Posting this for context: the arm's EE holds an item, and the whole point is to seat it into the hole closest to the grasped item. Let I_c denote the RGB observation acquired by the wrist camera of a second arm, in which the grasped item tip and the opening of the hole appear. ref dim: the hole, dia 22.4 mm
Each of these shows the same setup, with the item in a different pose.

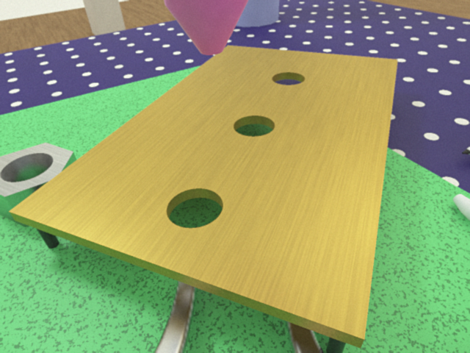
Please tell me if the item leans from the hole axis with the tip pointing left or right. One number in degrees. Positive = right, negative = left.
0.0
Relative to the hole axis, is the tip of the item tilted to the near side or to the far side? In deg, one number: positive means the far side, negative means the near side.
2.2
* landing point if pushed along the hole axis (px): (225,204)
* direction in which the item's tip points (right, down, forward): [0.04, 0.75, 0.66]

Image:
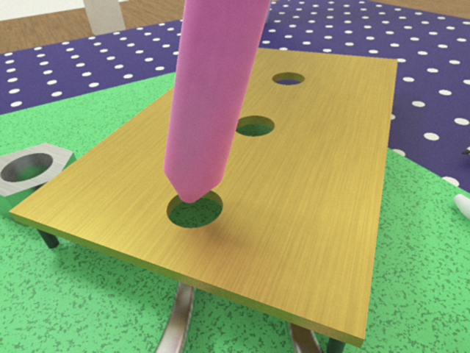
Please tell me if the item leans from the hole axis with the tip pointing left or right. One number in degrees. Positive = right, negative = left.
-16.4
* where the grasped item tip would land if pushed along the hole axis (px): (190,207)
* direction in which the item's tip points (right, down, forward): [-0.23, 0.78, 0.58]

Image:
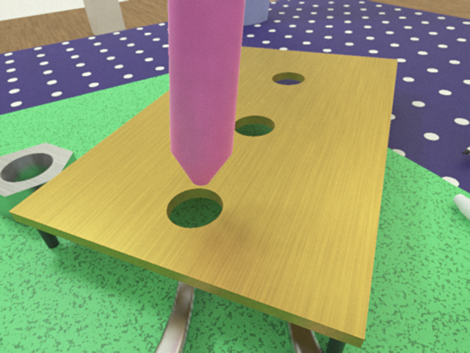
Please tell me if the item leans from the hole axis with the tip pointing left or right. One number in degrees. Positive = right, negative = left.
-9.2
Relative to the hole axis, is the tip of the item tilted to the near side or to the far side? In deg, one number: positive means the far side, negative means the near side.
-7.9
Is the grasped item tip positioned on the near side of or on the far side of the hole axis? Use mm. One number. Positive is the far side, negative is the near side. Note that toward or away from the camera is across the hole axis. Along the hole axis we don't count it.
-1
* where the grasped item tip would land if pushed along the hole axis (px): (204,206)
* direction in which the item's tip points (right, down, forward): [-0.08, 0.87, 0.49]
